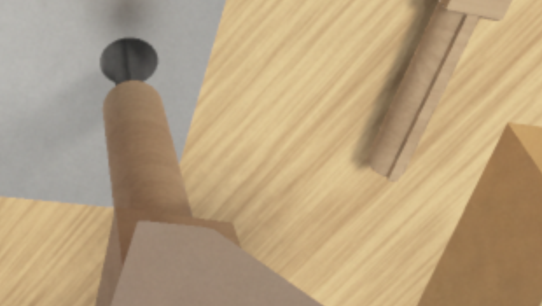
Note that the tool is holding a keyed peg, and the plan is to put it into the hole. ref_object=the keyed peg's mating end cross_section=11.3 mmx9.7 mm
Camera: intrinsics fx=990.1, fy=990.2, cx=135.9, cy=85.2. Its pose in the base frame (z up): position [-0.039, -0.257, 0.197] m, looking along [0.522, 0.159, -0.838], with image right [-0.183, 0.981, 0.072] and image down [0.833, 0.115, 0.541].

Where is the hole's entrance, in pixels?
[128, 61]

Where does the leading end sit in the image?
[132, 107]

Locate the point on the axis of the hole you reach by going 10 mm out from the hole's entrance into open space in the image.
[132, 97]

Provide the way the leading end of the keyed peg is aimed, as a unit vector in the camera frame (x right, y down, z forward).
[-0.08, -0.36, 0.93]

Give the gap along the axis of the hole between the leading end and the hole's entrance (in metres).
0.0126

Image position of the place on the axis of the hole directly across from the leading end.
[133, 107]

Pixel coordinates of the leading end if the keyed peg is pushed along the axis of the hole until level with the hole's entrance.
[128, 61]

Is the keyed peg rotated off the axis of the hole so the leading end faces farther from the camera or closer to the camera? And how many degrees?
15.4° farther

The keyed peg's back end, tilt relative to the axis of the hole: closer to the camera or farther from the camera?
Closer

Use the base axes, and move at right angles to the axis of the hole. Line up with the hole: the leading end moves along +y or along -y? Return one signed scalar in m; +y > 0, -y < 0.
0.0001

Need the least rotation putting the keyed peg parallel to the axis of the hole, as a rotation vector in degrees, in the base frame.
[-2, 15, 0]

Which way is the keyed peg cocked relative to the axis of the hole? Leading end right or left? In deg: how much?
2.2° left

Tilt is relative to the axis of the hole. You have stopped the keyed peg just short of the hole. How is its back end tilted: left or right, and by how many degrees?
Right, 2.2°

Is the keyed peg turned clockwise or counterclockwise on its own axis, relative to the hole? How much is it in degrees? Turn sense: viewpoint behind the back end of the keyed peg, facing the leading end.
1.1° clockwise

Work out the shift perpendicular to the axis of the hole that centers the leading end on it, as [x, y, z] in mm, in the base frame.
[0.0, 0.1, 0.0]
